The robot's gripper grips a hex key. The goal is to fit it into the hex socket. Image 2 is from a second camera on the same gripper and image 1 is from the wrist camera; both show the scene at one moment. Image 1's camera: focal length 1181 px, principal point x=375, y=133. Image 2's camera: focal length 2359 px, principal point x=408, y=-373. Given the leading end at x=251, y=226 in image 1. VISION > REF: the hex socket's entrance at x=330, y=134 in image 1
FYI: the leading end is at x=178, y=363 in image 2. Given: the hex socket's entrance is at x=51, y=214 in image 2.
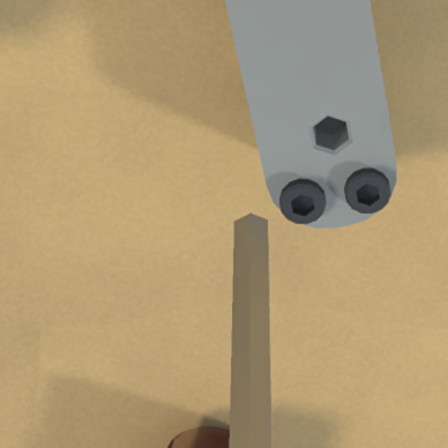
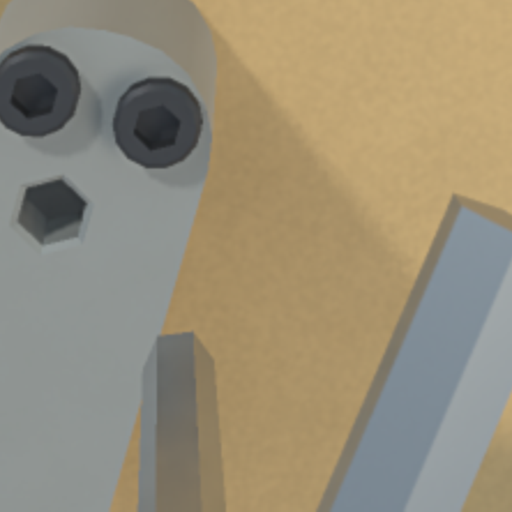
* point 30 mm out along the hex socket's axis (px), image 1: x=335, y=245
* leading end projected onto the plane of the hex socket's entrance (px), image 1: x=258, y=151

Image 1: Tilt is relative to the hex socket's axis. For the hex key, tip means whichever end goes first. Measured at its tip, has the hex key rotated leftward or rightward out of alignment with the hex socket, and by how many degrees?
Leftward, 2°
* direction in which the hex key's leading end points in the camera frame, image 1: [-0.08, -0.58, 0.81]
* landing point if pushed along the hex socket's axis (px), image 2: x=188, y=240

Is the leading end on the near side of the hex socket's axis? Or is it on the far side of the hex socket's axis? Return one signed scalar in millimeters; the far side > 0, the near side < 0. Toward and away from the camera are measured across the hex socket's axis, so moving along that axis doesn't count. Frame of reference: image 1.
2.8
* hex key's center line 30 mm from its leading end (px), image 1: x=251, y=414
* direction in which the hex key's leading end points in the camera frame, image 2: [-0.10, 0.05, 0.99]

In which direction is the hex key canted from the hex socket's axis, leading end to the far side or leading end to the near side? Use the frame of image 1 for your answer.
near side
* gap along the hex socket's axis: 21.0 mm

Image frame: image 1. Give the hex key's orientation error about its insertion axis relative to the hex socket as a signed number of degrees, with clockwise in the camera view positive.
9°
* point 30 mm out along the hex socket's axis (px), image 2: x=7, y=397
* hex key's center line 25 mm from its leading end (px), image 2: x=181, y=483

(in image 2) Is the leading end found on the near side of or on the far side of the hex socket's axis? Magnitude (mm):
far side, 0.5 mm
